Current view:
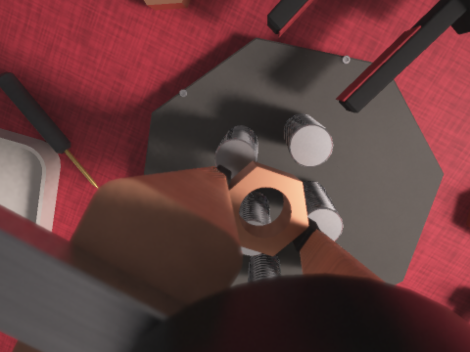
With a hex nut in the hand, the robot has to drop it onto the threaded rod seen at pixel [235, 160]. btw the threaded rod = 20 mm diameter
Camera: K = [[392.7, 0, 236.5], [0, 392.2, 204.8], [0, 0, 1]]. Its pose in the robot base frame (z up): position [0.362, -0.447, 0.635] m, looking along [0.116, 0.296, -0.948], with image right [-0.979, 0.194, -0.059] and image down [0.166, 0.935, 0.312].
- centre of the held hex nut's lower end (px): (260, 202)

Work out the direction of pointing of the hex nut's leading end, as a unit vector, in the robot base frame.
[0.14, 0.05, -0.99]

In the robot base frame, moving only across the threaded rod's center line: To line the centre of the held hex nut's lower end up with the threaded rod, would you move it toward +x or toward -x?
+x
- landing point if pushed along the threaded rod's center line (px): (260, 193)

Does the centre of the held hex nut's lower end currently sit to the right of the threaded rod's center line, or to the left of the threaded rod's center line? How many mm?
11 mm right

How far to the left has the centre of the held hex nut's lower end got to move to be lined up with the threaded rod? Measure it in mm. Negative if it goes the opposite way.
11
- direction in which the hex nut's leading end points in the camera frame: [-0.07, -0.24, 0.97]

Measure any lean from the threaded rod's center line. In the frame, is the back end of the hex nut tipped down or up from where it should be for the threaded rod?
up

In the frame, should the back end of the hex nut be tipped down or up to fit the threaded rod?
down

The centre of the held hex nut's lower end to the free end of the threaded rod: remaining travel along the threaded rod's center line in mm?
Unclear when looking along the axis: probably 0 to 18 mm. A side view would settle it.
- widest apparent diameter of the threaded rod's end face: 40 px
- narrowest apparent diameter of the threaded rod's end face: 39 px

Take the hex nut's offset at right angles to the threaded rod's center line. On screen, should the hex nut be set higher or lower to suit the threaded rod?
higher

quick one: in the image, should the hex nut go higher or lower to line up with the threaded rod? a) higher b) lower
a
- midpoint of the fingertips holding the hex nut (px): (261, 204)

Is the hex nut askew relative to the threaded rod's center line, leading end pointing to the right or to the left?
left

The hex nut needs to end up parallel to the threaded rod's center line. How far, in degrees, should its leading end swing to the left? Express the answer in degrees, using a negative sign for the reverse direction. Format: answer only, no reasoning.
-7
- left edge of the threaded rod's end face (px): (215, 159)

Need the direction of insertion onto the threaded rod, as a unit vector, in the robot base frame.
[0.00, 0.00, -1.00]
